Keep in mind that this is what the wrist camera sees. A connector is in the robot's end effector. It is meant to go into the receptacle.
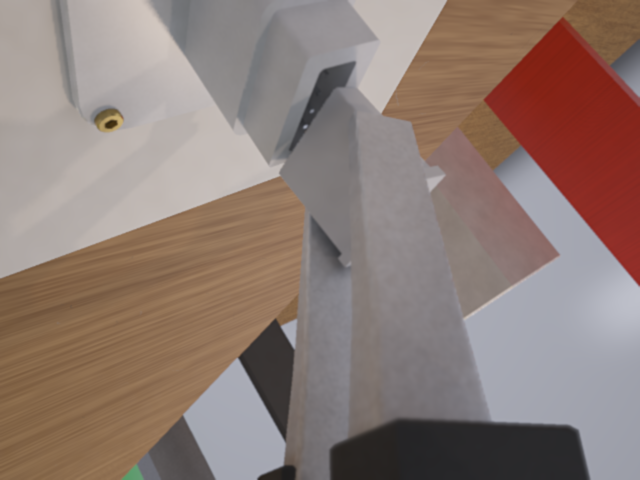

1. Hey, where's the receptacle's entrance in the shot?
(320, 109)
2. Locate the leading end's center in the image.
(316, 131)
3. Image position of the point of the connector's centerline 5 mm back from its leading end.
(333, 151)
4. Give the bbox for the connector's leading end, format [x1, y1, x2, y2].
[276, 86, 358, 173]
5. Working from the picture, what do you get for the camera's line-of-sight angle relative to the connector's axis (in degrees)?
64
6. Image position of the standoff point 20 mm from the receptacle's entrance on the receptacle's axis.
(387, 203)
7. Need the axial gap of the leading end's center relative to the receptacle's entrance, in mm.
1
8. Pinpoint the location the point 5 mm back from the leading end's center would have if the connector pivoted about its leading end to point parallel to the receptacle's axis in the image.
(331, 153)
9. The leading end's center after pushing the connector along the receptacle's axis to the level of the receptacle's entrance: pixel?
(313, 127)
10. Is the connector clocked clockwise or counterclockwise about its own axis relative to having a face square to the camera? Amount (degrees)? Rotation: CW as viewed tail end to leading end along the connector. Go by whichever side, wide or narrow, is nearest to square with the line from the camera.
30° counterclockwise
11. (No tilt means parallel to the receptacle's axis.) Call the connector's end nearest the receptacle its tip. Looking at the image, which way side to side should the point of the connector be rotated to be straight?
Right
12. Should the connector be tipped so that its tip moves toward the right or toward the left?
Its tip should move toward the right.
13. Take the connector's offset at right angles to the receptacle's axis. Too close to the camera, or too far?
Too far.
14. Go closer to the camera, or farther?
Closer.
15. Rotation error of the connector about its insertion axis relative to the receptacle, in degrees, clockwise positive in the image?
+21
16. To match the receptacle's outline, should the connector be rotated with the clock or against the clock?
against
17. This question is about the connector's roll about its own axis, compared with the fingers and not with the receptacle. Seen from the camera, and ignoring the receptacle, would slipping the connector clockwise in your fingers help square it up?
No
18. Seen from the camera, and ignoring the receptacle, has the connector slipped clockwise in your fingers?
Yes
